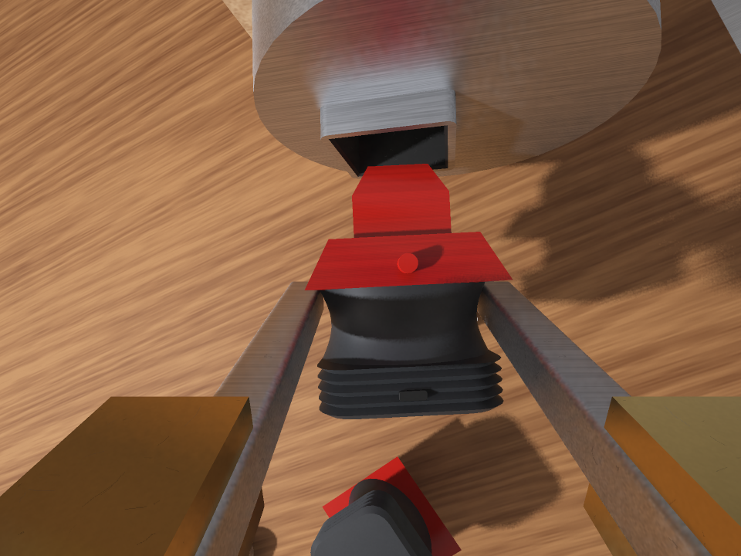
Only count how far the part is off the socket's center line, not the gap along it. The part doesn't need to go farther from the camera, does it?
No, it doesn't.
